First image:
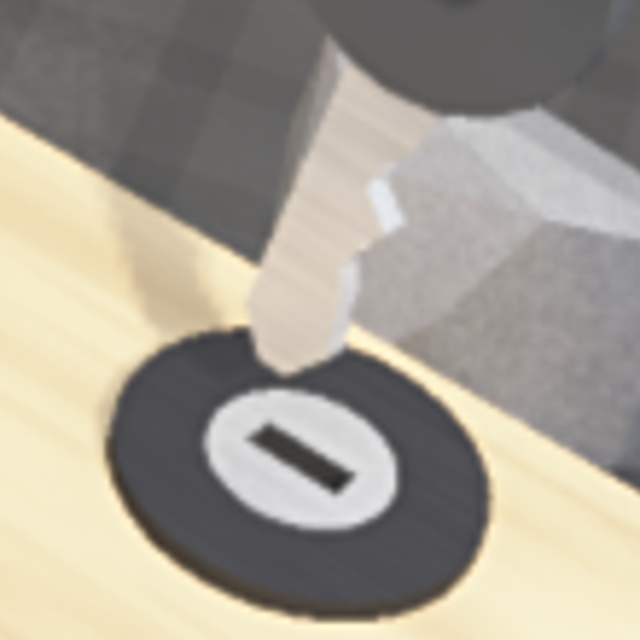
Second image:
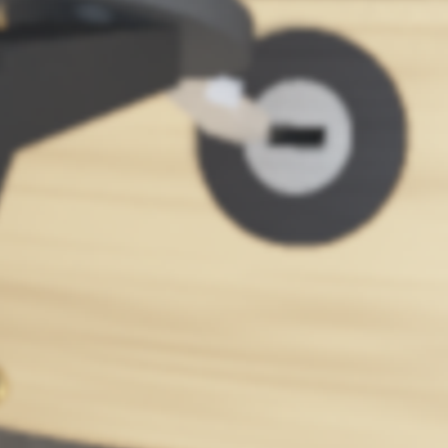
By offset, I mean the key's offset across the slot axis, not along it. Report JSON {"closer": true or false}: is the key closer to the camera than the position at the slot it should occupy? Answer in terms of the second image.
{"closer": false}
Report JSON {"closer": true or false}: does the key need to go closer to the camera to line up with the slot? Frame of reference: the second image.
{"closer": true}
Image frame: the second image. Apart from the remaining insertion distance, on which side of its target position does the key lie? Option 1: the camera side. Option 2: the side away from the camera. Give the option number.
2
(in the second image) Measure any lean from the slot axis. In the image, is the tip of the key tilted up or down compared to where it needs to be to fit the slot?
down
